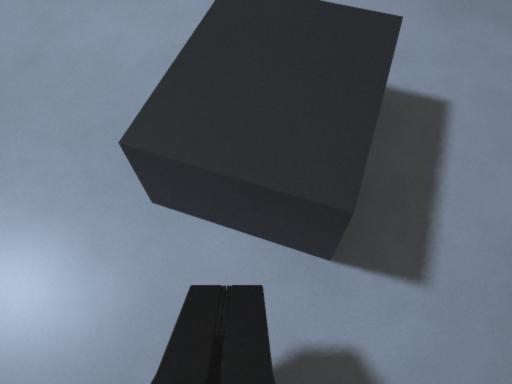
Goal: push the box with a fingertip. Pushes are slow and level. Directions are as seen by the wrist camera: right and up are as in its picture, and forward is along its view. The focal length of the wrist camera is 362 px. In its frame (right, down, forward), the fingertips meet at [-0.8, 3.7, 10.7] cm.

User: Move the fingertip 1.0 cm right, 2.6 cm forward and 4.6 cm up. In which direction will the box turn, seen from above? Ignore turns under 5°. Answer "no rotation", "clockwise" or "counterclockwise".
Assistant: no rotation
